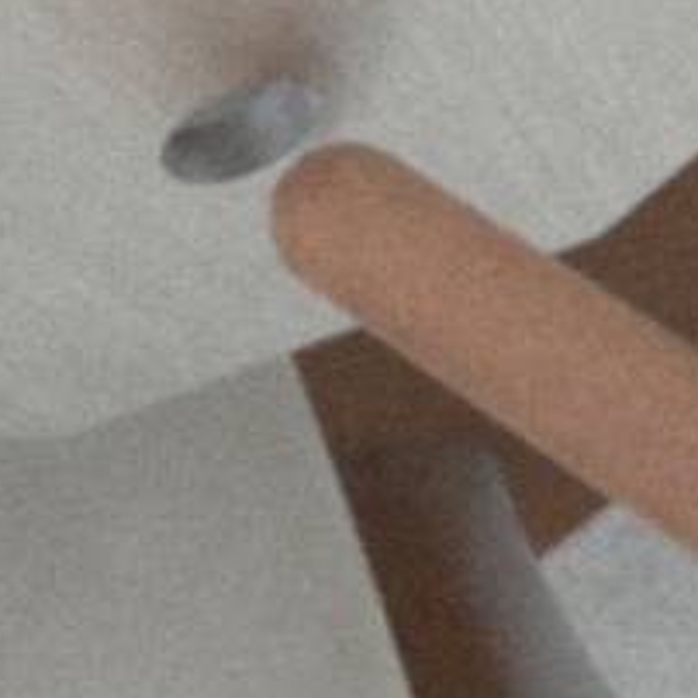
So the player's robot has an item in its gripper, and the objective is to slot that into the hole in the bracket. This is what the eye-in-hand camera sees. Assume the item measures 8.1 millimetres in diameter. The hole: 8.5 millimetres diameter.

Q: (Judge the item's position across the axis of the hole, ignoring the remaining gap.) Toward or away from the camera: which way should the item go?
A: Toward the camera

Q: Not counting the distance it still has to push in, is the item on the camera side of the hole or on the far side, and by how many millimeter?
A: On the far side, 4.5 mm.

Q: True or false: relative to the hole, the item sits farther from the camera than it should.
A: True

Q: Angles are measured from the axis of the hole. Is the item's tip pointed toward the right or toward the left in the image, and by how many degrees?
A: Toward the left, 23°

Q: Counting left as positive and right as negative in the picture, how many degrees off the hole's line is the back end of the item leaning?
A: -23°

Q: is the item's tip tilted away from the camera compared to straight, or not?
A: yes

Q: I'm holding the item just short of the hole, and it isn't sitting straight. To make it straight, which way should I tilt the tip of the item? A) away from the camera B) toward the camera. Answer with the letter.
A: B

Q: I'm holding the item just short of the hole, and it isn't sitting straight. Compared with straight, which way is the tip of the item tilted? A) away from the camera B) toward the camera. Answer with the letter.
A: A

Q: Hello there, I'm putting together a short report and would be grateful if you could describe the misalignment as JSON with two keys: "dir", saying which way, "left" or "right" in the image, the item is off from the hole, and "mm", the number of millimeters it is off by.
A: {"dir": "right", "mm": 1.3}

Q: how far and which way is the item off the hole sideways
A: 1.3 mm right
